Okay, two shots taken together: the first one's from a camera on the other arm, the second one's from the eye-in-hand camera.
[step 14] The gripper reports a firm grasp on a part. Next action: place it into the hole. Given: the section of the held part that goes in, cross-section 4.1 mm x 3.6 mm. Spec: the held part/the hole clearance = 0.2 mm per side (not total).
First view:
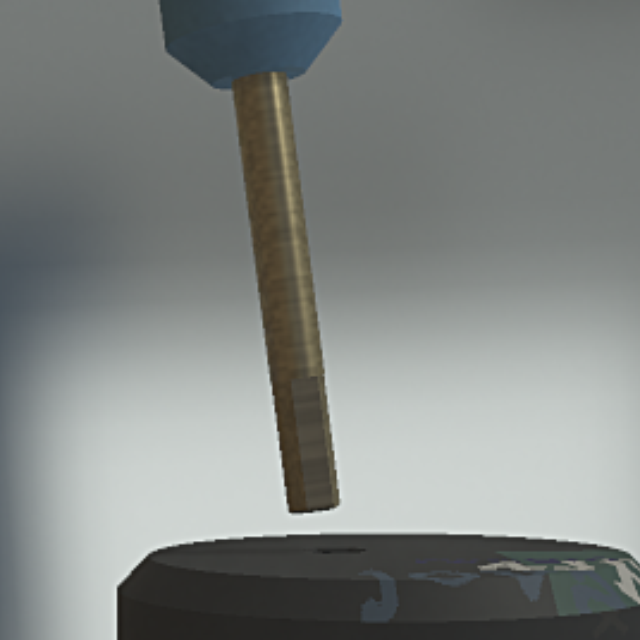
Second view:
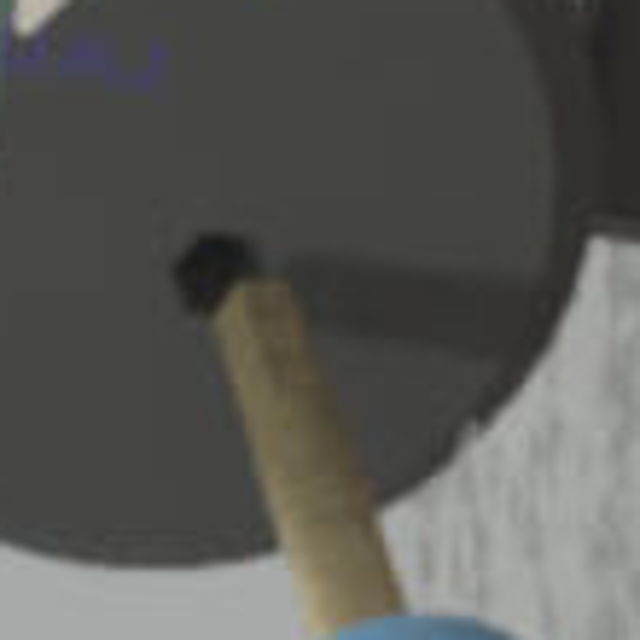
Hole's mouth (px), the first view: [336, 550]
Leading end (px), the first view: [314, 510]
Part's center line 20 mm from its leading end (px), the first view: [280, 244]
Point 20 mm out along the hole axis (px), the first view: [336, 282]
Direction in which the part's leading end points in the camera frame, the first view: [0.14, 0.98, 0.11]
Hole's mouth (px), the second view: [221, 277]
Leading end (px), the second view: [258, 314]
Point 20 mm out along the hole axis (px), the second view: [235, 494]
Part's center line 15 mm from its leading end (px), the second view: [315, 487]
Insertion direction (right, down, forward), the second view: [0.00, -0.63, 0.77]
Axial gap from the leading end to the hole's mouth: 3.0 mm
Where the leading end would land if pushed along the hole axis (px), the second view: [256, 284]
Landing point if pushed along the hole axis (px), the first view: [314, 550]
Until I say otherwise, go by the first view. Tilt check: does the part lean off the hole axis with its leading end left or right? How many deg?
Right, 7°
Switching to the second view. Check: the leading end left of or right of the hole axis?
Right
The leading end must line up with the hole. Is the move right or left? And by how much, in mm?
Left, 1.6 mm
